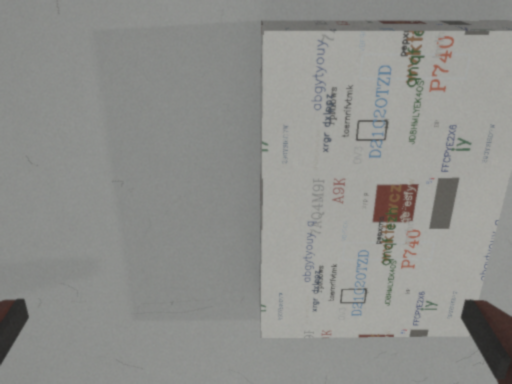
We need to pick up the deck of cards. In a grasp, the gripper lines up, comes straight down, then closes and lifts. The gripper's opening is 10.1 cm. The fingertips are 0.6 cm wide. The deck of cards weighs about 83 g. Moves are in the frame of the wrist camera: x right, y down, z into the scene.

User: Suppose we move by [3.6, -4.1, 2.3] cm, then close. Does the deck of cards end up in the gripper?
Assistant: Yes.
